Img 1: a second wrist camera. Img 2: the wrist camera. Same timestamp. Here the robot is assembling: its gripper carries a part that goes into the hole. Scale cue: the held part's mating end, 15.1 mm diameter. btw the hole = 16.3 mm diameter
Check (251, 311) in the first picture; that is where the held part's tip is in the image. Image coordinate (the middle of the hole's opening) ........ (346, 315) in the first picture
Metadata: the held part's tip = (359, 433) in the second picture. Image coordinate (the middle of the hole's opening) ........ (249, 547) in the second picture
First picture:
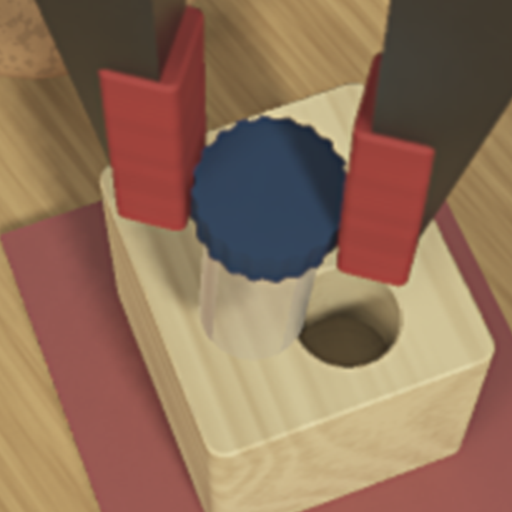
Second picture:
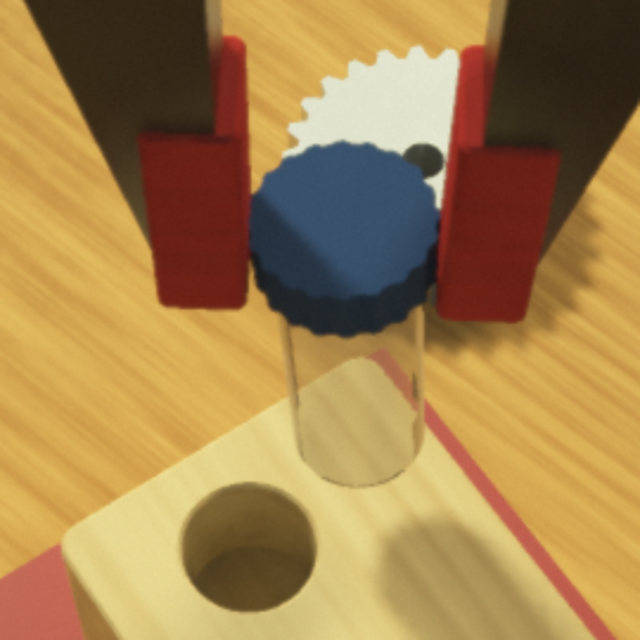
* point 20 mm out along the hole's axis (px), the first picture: (354, 257)
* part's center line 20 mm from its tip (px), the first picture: (260, 259)
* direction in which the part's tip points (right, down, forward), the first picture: [-0.03, 0.34, 0.94]
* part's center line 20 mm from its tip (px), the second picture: (352, 343)
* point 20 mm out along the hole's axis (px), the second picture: (245, 478)
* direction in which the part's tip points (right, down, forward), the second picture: [0.08, 0.51, 0.86]
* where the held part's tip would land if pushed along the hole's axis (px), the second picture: (356, 483)
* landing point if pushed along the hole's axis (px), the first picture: (251, 348)
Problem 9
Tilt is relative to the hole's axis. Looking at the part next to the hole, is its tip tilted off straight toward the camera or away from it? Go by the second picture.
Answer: Its tip is tilted off toward the camera.
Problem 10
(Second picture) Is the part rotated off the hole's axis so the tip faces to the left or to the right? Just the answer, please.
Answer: right
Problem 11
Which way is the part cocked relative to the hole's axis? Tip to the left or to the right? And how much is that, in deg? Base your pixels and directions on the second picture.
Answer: 4° right
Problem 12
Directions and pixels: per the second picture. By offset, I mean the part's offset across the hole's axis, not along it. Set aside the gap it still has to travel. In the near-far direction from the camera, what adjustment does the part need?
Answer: Move it nearer the camera.
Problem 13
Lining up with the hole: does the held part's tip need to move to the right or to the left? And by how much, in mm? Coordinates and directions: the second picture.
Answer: 12.7 mm left
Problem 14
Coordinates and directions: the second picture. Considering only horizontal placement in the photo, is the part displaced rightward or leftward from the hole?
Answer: It's displaced rightward.
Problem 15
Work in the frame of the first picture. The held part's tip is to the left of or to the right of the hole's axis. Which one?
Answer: left
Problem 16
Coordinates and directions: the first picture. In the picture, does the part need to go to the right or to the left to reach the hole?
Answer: It needs to go to the right.
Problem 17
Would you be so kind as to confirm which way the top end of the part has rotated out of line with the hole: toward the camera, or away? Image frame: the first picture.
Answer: Toward
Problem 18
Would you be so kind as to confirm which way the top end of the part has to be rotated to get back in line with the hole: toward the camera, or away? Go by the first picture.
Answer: Away
